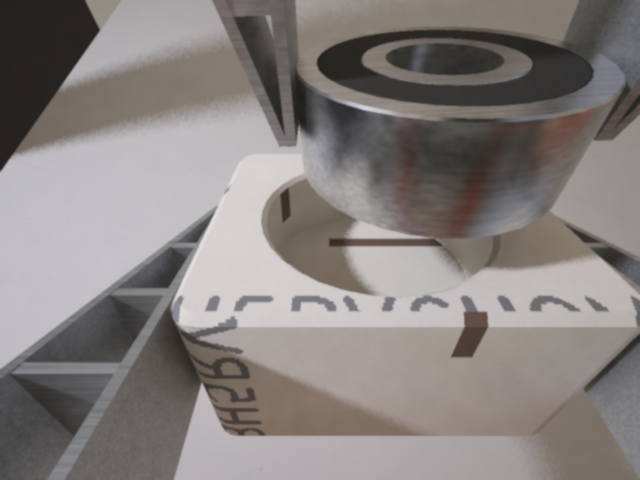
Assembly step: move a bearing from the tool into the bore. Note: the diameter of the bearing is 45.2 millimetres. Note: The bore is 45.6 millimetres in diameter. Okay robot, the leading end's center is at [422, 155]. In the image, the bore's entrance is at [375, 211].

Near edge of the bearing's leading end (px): [415, 235]
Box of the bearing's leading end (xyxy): [303, 108, 560, 238]
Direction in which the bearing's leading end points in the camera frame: [0.04, 0.72, 0.69]
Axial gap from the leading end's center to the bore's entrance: 11.7 mm
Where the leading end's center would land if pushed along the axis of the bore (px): [411, 208]
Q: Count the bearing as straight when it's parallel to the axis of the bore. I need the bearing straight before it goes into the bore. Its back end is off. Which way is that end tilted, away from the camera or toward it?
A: Toward the camera.
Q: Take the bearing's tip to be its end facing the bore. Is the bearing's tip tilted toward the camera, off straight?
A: No.
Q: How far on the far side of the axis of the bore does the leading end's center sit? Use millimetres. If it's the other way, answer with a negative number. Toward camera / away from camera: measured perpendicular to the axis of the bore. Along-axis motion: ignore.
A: 2.9
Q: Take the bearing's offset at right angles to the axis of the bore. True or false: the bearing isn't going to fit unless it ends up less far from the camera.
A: True
